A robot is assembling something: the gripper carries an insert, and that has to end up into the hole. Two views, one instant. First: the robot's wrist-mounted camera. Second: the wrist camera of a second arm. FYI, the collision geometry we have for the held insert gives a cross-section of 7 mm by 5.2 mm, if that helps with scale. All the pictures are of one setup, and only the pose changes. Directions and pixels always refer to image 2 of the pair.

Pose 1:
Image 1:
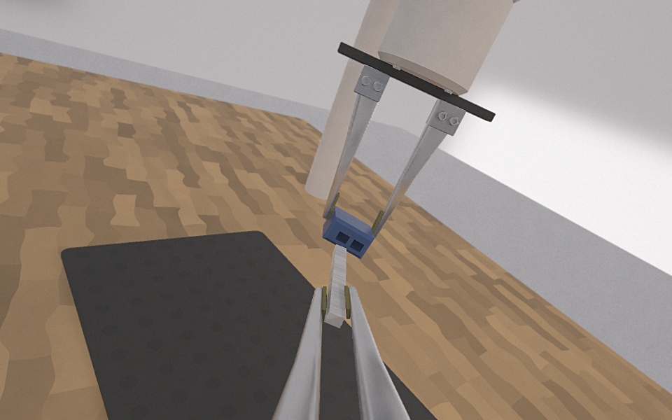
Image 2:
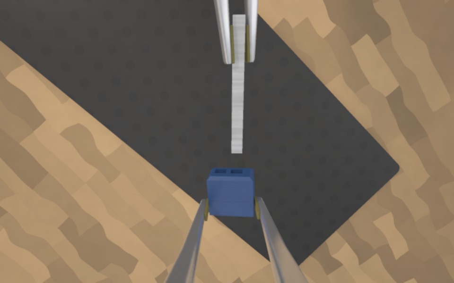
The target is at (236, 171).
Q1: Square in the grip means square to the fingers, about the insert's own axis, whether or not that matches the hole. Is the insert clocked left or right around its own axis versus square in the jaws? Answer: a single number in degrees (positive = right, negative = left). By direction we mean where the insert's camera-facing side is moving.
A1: -26
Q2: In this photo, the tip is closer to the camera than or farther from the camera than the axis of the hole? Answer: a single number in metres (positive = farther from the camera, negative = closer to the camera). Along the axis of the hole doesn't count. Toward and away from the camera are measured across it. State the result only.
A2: 0.0039
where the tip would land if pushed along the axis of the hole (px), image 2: (237, 168)

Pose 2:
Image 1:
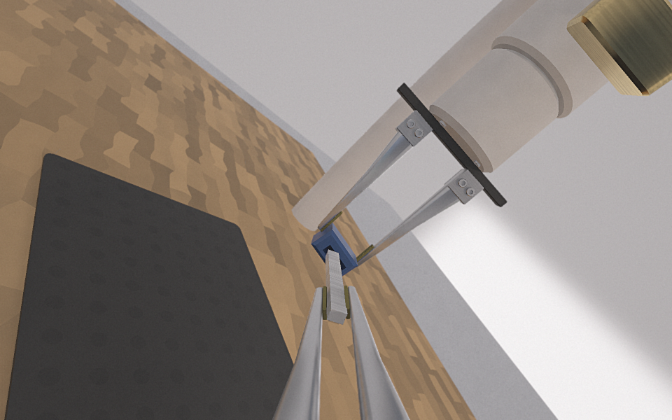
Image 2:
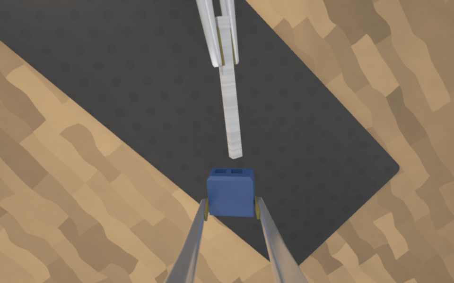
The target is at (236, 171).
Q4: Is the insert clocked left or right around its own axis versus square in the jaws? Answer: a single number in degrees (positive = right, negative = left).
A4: -22
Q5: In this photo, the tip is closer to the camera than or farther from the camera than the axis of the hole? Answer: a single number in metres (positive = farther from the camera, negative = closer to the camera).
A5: -0.0020
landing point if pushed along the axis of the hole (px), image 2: (236, 172)

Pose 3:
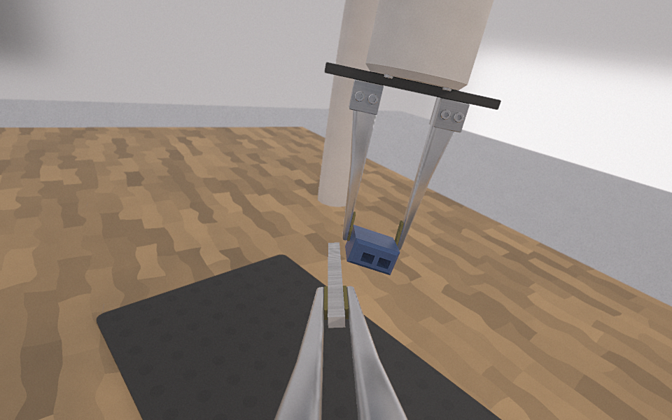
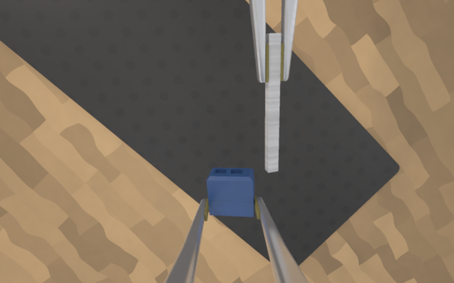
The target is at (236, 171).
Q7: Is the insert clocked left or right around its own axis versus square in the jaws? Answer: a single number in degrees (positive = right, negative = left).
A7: 0
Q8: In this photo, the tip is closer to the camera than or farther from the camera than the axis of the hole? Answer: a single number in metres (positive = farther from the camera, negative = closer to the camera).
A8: -0.0021
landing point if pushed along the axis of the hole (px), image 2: (271, 172)

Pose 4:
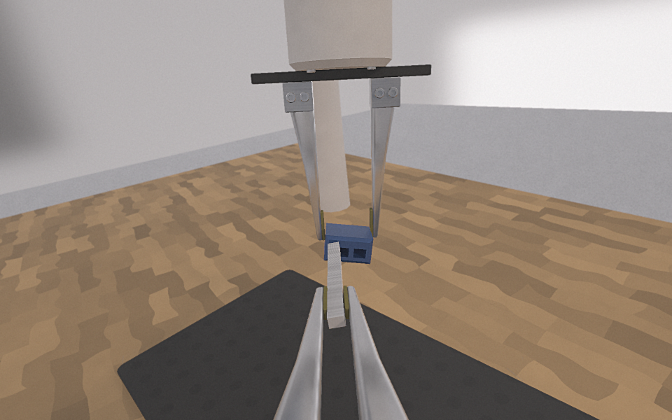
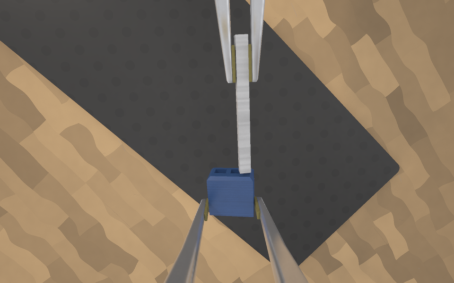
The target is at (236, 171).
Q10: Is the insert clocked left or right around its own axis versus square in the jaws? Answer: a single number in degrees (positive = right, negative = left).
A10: 8
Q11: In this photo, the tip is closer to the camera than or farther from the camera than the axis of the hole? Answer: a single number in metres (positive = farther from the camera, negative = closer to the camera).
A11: -0.0047
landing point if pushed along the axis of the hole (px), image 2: (244, 174)

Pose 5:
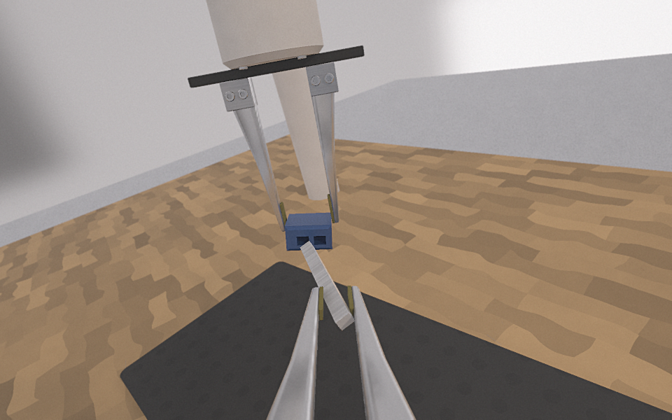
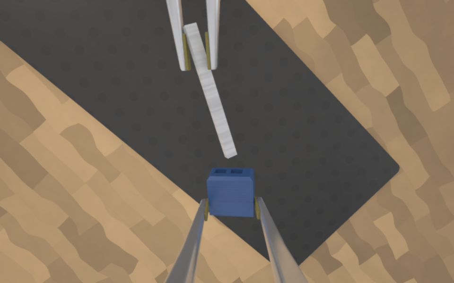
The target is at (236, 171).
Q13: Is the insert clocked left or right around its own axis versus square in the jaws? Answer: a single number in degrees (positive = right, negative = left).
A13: 31
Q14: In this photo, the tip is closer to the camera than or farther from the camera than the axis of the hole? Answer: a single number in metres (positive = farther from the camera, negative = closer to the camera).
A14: 0.0001
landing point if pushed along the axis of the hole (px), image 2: (231, 171)

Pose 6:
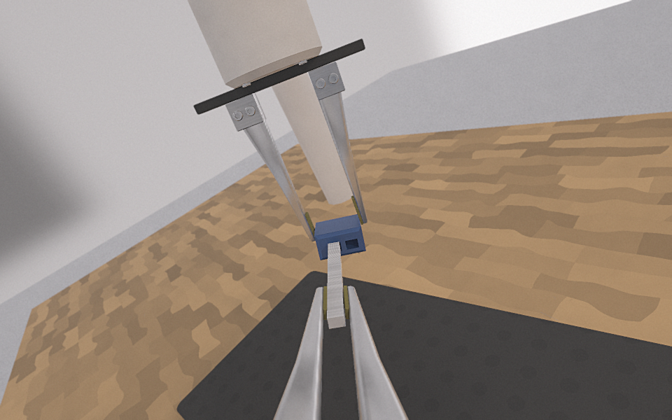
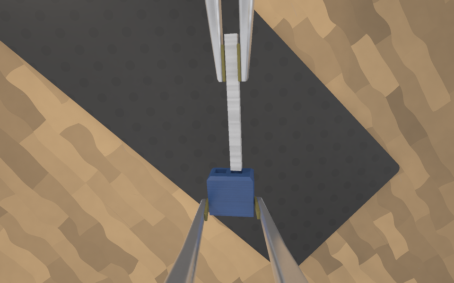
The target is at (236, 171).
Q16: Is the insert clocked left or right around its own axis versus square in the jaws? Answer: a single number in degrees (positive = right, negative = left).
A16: 8
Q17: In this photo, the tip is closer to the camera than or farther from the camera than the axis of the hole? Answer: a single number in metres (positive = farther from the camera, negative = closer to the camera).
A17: -0.0020
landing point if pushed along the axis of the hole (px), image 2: (236, 172)
